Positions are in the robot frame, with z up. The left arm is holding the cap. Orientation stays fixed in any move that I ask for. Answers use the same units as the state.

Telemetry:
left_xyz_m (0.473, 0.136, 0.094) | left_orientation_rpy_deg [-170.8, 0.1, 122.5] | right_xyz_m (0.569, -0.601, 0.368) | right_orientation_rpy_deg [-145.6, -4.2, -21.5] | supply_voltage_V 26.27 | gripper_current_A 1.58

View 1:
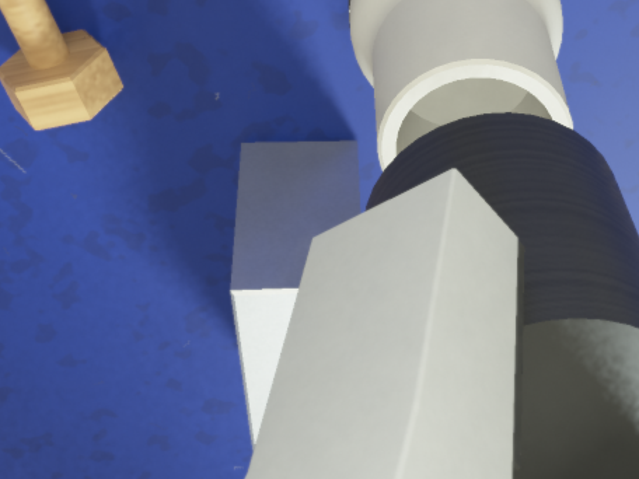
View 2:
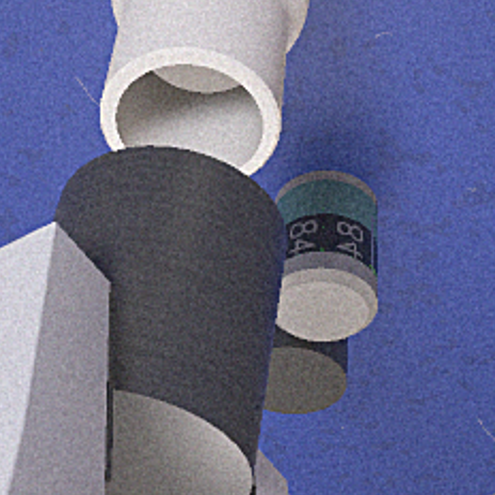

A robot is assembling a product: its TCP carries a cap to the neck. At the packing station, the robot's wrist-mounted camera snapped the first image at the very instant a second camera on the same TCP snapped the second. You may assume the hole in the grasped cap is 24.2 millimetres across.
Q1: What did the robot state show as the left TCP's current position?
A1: (0.473, 0.136, 0.094)

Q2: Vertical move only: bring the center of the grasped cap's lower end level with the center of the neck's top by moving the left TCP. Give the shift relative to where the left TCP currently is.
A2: (0.000, 0.000, -0.016)

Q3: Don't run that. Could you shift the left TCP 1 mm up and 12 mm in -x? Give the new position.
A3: (0.461, 0.136, 0.095)
